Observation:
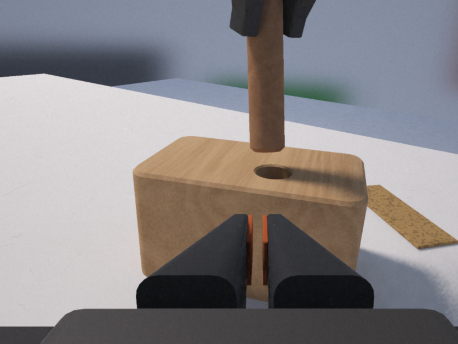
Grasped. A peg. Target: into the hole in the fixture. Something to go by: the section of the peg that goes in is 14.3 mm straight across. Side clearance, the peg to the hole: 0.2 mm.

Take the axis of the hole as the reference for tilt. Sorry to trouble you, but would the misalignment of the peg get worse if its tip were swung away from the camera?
No
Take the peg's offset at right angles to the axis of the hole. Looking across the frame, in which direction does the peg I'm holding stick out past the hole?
To the left.
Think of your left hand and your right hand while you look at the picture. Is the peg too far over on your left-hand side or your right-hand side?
It's too far over on the left-hand side.
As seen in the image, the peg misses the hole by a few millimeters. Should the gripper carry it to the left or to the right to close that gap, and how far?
To the right, 3 mm
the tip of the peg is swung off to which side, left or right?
right
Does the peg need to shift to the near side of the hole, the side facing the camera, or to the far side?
near
